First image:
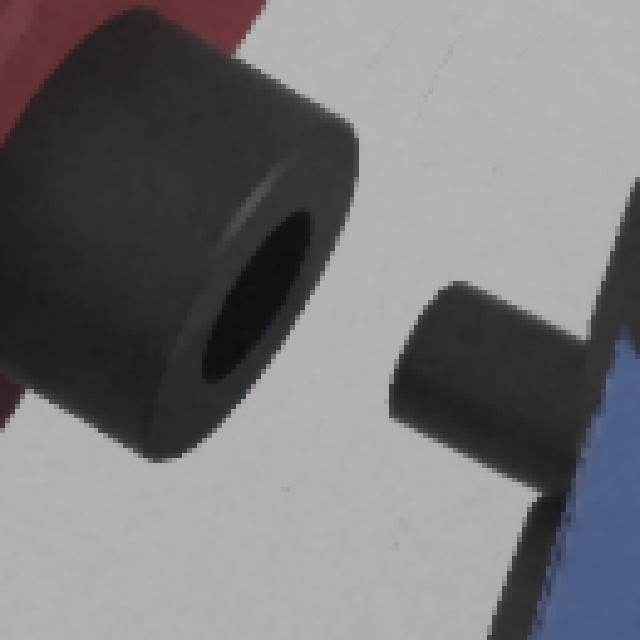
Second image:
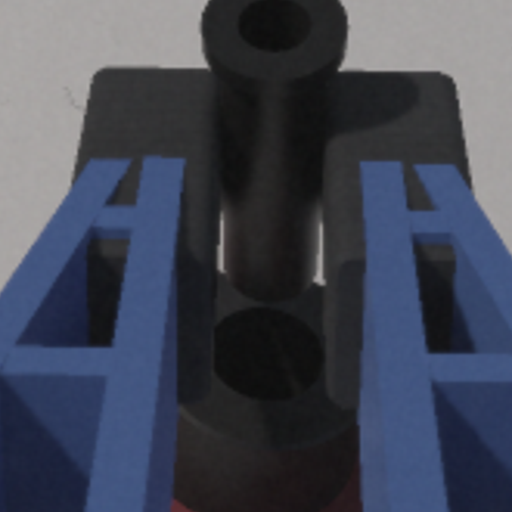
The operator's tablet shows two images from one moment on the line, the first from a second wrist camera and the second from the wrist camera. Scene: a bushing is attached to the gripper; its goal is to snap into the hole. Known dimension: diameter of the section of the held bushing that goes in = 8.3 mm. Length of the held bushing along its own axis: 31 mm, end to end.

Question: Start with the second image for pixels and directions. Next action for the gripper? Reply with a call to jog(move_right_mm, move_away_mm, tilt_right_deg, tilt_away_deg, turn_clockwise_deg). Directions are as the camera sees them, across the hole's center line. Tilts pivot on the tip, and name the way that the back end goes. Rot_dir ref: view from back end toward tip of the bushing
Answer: jog(1.2, -2.8, 6, 5, 0)
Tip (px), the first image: (429, 351)
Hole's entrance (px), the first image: (257, 296)
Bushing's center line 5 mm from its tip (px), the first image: (511, 391)
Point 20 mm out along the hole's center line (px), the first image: (584, 488)
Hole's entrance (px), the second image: (265, 353)
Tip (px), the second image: (270, 263)
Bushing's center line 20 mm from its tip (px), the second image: (273, 116)
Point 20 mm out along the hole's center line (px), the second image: (296, 205)
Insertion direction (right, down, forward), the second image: [-0.12, 0.67, 0.73]
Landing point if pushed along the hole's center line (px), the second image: (258, 326)
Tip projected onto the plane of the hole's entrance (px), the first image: (287, 268)
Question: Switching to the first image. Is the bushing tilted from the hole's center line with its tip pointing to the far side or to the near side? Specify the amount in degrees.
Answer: 7 degrees to the far side
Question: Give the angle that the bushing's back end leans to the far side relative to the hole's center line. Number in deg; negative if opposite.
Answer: -7
